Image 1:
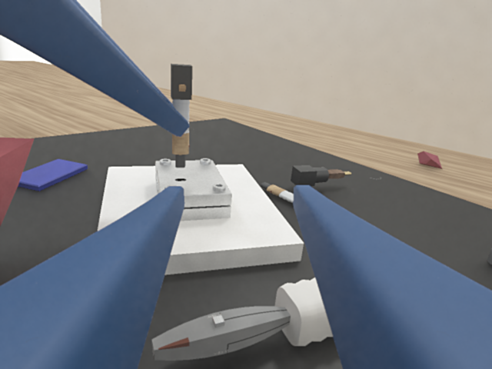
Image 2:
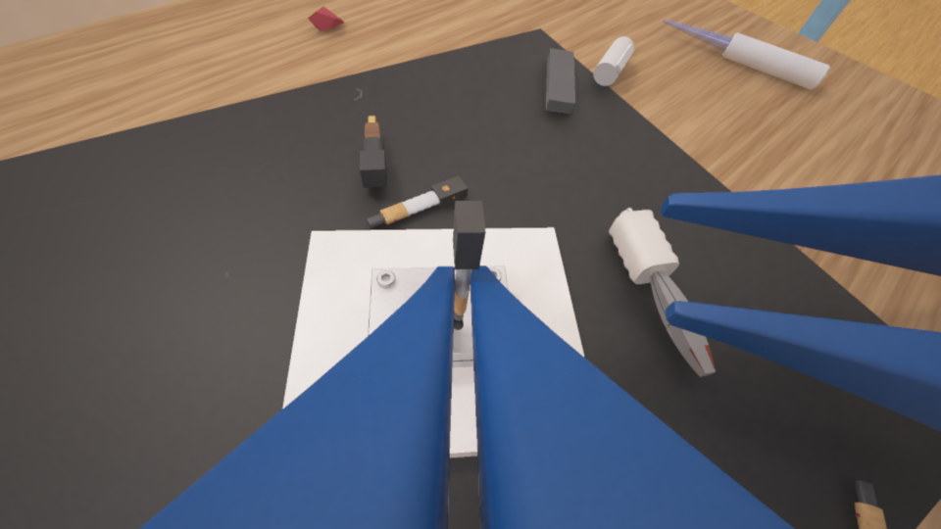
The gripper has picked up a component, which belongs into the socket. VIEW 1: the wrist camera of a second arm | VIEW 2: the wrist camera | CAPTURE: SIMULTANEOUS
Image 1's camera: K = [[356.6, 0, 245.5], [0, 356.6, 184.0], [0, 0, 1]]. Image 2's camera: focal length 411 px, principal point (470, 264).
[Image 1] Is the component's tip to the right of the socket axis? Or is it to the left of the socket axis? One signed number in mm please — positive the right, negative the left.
0
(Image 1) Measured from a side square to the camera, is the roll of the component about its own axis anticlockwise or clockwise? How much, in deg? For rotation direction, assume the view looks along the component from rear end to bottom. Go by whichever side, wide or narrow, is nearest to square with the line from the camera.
Can't tell exactly from this view: probably between 24.0° clockwise and 21.0° anticlockwise. A closer look or another angle would help.
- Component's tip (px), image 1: (180, 167)
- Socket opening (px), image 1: (180, 179)
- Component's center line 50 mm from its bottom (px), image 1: (181, 65)
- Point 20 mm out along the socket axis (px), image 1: (181, 142)
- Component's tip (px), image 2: (458, 313)
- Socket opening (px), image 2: (457, 322)
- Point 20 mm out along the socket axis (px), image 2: (461, 294)
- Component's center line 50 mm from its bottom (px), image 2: (470, 216)
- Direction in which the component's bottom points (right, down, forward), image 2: [-0.08, 0.54, 0.84]
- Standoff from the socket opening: 7 mm
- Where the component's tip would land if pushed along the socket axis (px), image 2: (457, 322)
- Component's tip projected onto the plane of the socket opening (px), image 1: (180, 179)
